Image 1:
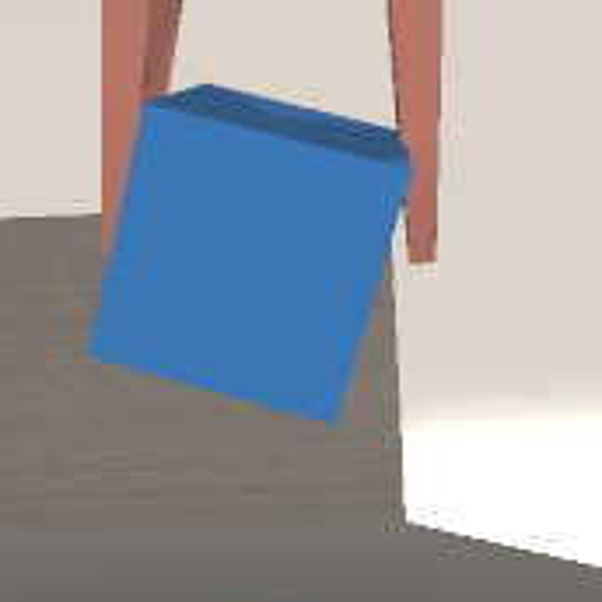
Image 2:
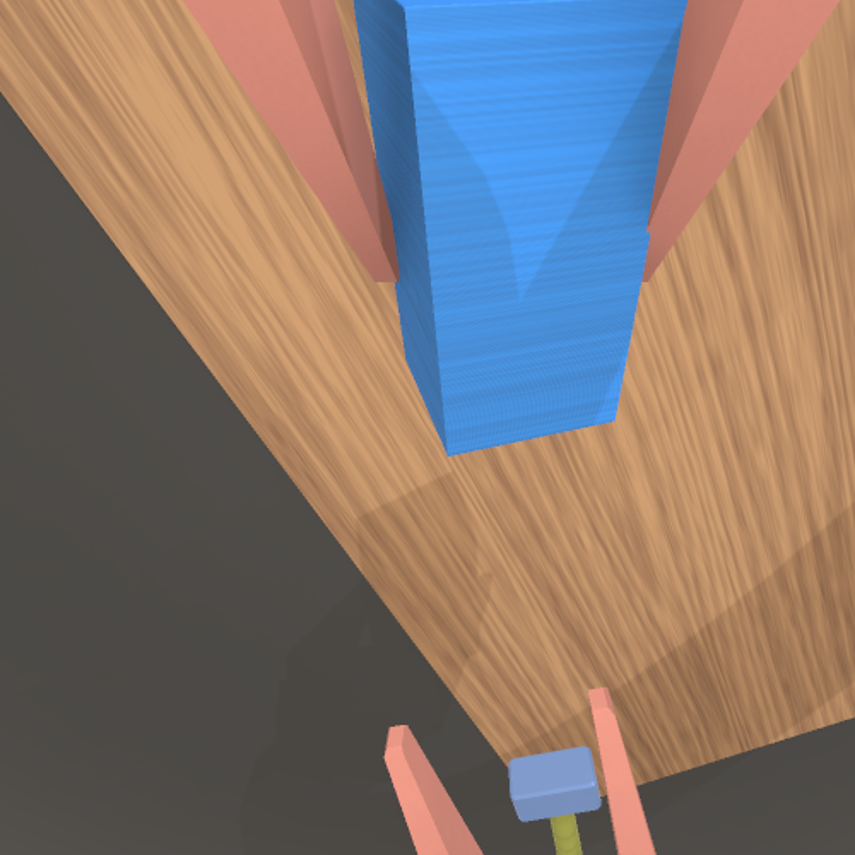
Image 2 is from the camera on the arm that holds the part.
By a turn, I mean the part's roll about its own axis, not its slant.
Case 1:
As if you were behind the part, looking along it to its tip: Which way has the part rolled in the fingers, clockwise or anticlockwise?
Anticlockwise
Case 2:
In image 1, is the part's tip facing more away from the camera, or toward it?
Toward
